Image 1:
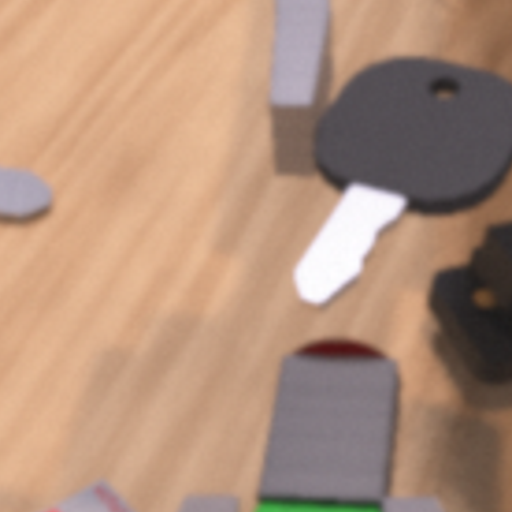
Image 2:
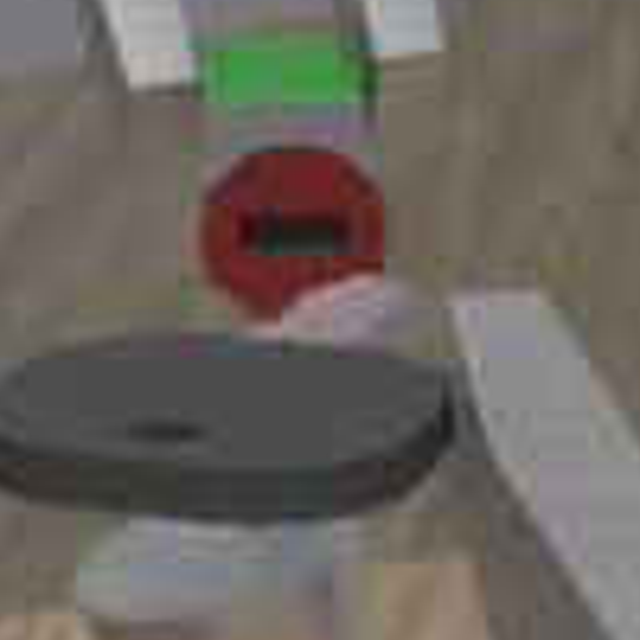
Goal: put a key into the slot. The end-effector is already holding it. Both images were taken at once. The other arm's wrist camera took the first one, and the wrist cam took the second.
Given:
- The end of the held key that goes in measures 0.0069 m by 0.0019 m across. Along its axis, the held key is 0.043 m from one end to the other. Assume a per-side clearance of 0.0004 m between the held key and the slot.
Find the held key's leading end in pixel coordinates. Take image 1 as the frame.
[312, 305]

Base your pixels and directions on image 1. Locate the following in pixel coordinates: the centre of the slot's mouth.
[341, 382]

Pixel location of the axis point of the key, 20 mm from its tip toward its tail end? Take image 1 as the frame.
[385, 189]

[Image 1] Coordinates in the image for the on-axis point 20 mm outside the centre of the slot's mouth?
[359, 259]

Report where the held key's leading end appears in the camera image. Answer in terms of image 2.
[372, 291]

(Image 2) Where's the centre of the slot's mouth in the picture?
[293, 233]

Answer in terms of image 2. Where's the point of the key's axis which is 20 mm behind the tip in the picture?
[276, 371]

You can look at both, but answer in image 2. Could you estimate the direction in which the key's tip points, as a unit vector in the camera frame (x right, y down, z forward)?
[0.34, -0.08, 0.94]

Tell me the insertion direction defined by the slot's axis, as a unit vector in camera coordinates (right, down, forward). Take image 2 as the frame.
[0.00, -0.18, 0.98]

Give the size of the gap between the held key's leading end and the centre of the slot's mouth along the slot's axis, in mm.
12.0 mm

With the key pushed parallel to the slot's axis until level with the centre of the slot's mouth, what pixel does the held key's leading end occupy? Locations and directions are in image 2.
[361, 232]

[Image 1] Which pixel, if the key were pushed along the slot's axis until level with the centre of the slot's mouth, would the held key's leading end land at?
[299, 380]

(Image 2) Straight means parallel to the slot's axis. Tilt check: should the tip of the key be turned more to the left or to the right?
left

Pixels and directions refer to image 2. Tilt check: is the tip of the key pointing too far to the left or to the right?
right

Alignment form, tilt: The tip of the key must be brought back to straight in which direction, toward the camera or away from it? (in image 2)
The tip must be brought back 9° toward the camera.
